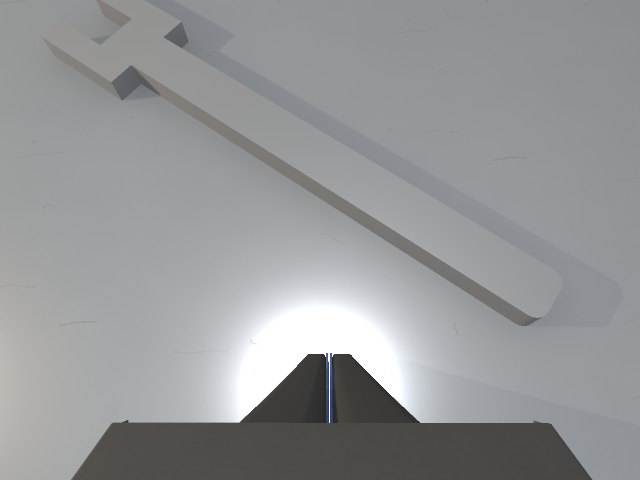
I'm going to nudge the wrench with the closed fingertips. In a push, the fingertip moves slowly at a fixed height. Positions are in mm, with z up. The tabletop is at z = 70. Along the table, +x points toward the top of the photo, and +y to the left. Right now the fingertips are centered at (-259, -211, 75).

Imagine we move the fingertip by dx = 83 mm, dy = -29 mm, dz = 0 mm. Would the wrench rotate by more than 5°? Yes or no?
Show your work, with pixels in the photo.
The push goes from (329, 372) to (401, 149).
In the photo, it goes mostly up.
The center of mass is at (258, 126).
The push's line passes right of the center of mass.
Pushing up, right of the center of mass, turns it counterclockwise.
Answer: Yes

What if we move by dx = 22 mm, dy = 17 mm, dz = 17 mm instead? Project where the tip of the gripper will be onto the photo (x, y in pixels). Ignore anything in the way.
(270, 290)

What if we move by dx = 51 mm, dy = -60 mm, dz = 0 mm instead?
(496, 224)
